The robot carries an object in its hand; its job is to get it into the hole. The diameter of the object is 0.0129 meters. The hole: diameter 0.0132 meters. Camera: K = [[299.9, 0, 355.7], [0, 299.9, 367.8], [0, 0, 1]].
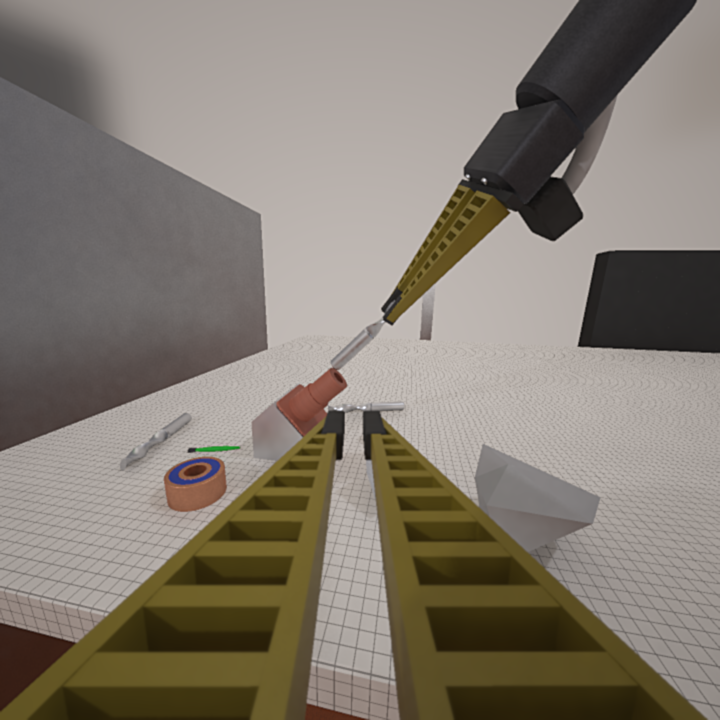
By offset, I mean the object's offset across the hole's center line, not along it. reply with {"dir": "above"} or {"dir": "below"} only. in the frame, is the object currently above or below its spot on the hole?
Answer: {"dir": "above"}
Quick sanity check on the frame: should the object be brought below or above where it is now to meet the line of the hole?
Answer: Below
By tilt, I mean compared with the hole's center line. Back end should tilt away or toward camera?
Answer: away
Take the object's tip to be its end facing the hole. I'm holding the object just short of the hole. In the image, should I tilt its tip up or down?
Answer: Up
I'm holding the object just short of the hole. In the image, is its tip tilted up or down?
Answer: Down
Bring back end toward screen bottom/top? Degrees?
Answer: Toward screen bottom, 2°
